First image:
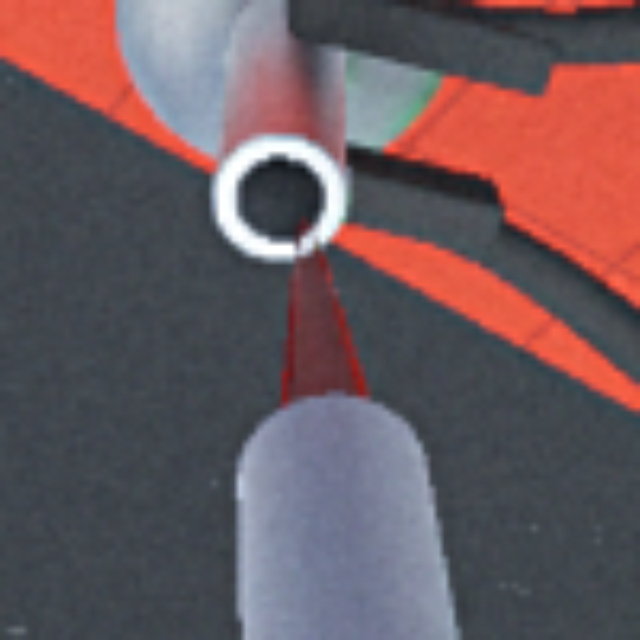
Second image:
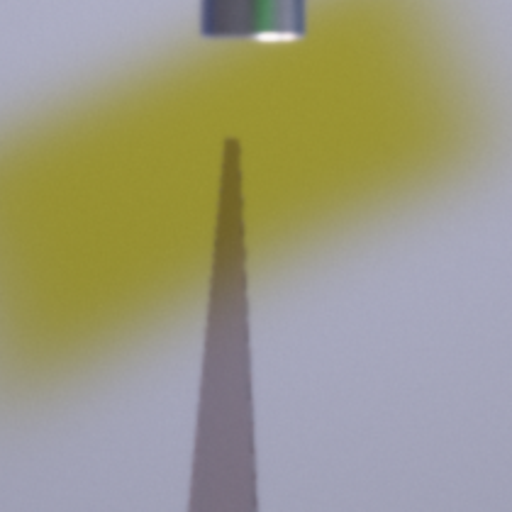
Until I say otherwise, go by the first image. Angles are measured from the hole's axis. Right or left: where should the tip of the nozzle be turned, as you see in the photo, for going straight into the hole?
right
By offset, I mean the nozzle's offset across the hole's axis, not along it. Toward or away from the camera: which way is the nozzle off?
Toward the camera
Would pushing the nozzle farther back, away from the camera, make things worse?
No
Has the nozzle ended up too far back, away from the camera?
No
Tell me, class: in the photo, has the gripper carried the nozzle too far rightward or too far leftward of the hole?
It has carried it too far rightward.
